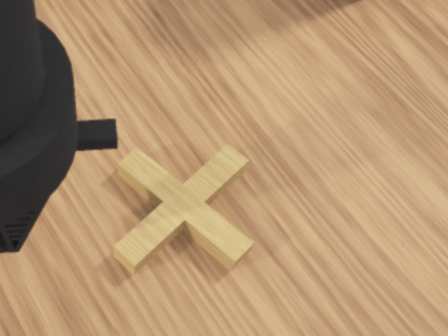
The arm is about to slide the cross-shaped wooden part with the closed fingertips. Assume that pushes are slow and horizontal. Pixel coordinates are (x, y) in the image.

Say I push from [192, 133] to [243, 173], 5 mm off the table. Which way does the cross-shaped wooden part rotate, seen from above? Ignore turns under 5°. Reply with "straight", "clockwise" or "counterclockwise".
clockwise

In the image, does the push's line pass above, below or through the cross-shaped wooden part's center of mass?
Above it

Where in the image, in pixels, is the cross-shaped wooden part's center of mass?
[182, 207]

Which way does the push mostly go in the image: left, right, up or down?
right
